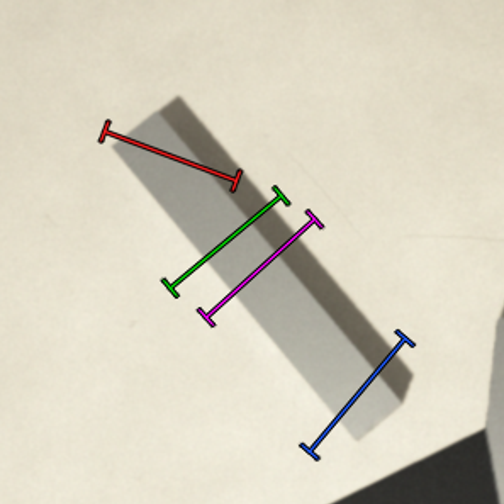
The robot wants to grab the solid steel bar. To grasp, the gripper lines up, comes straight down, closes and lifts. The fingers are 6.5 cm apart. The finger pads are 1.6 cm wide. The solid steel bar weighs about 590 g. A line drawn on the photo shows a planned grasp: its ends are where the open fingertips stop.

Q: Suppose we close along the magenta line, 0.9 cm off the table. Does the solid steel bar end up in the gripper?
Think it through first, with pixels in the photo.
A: Open fingertips: [206, 317] and [314, 219]
Way in: clear.
The fingers overlap it by 0.8 cm from their tips.
Width at the pads: 2.5 cm
Once gripped, the pads press on it head-on.
Weight: about 590 g
Center of mass: [258, 277], 0.2 cm horizontally from the middle of where it's gripped
The pads can hold that.
Answer: Yes.
